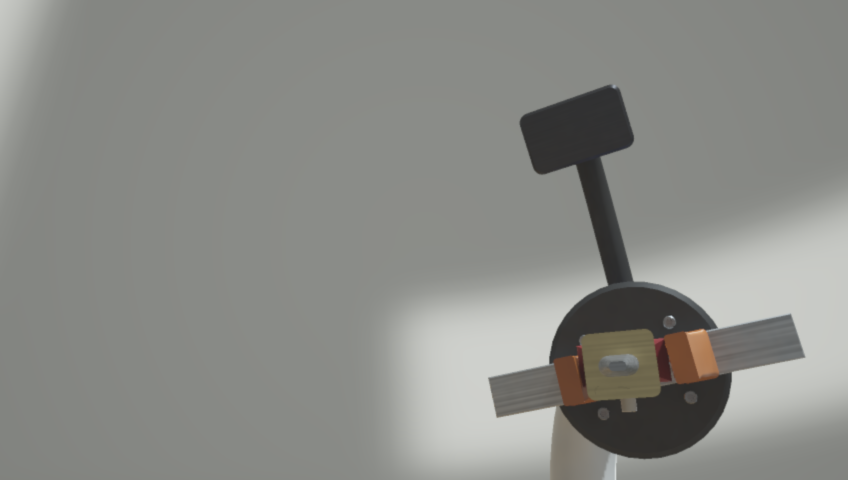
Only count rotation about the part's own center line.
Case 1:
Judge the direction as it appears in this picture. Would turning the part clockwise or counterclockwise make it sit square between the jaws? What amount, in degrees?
counterclockwise, 7 deg

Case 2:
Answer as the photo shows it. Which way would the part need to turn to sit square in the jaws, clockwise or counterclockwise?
counterclockwise
